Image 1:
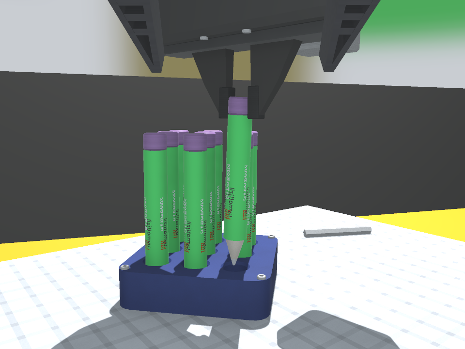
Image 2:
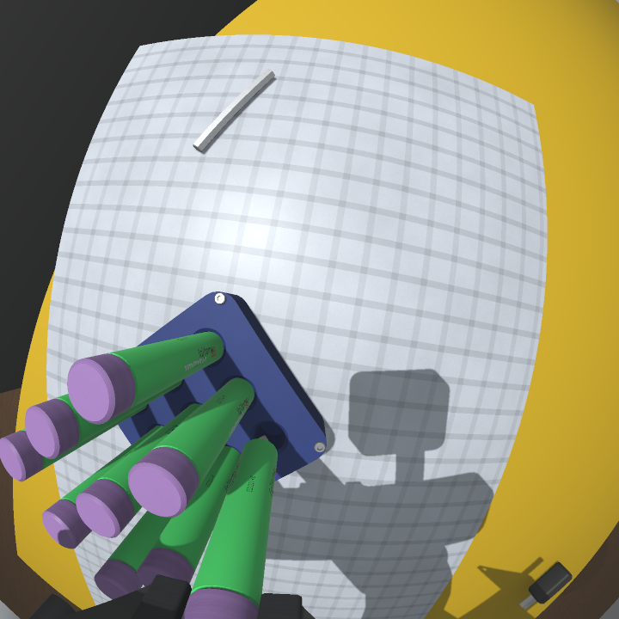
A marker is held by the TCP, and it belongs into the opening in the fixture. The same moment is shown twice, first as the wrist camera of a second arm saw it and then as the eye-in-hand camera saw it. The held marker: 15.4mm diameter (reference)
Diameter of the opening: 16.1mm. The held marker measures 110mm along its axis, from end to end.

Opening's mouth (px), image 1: [235, 266]
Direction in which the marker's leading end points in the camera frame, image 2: [-0.04, 0.00, 1.00]
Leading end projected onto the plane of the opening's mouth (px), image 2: [264, 436]
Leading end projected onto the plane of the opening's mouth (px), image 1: [233, 265]
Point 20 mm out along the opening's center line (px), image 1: [235, 236]
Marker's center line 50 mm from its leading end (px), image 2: [250, 493]
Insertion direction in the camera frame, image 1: [-0.01, 0.99, 0.14]
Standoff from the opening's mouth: 0.2 mm
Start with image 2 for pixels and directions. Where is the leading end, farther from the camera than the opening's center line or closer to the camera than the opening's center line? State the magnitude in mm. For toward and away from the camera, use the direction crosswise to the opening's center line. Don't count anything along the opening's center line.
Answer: Closer, 0.3 mm
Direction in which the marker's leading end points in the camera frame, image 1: [-0.04, 0.98, 0.17]
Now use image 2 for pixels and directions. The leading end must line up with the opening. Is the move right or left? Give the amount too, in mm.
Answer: Right, 2.4 mm
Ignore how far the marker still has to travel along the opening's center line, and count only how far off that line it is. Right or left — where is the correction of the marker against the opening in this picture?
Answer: Right
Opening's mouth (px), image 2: [268, 438]
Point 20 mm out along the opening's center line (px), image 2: [263, 456]
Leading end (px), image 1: [233, 264]
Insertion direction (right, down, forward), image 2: [0.00, 0.00, 1.00]
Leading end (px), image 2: [264, 436]
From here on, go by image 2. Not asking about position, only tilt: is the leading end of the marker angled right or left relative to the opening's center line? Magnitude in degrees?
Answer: Left, 2°
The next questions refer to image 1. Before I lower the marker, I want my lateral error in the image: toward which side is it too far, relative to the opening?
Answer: The left.
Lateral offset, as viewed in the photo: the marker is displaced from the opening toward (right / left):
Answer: Left
